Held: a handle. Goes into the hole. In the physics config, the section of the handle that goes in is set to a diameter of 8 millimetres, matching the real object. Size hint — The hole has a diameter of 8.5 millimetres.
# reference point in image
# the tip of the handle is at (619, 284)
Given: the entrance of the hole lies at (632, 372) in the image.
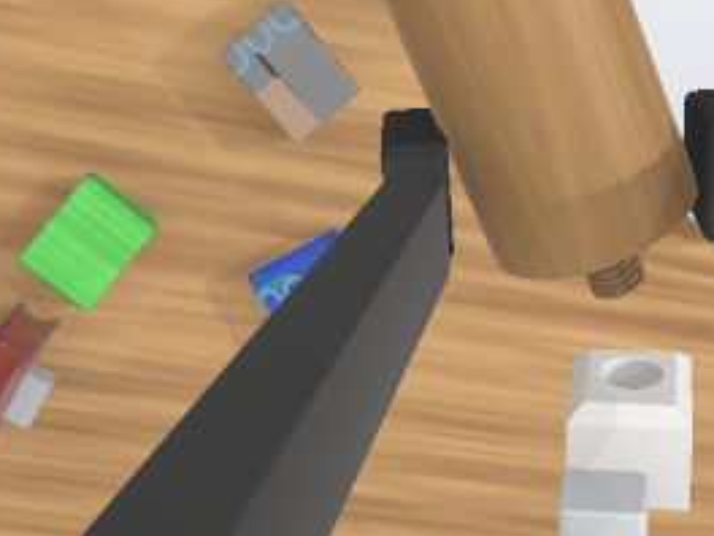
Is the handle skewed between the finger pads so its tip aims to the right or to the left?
Right

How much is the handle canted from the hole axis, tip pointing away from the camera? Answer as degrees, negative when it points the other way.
+4.5

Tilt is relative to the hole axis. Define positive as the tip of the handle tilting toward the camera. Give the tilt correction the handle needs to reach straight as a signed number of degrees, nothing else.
4.5

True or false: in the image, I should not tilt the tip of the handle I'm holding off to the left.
False

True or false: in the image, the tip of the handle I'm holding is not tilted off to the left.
True
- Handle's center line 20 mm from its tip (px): (570, 160)
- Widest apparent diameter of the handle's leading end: 56 px
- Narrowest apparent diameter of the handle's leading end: 28 px
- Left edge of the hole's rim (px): (602, 371)
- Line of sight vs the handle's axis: 60.0°
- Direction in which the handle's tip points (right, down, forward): [0.39, 0.82, 0.43]
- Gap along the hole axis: 15.5 mm
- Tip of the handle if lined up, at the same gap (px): (633, 277)
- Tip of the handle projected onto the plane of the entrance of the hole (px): (618, 380)
